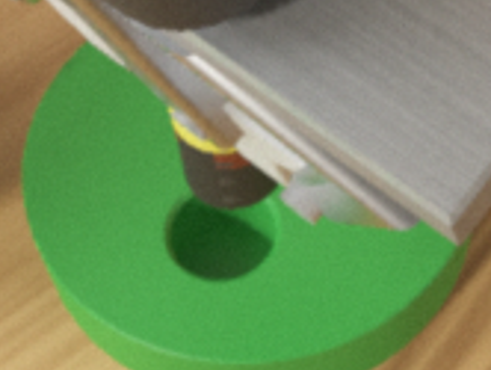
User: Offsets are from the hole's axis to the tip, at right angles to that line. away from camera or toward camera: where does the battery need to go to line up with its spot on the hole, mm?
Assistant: away from camera, 4.3 mm
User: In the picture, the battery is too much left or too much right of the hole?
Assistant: Too much right
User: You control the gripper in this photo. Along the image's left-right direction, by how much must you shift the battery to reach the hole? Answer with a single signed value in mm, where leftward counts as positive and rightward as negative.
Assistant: +3.3 mm
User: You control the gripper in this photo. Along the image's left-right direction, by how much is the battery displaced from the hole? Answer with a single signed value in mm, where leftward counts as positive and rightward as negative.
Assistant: -3.3 mm
